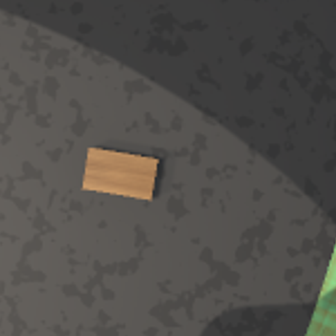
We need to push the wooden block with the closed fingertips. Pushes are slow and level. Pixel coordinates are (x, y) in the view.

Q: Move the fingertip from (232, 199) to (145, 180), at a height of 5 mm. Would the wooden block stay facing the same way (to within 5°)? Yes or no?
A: Yes

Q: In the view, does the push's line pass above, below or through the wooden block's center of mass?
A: Through it

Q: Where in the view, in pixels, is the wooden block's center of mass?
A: (119, 174)
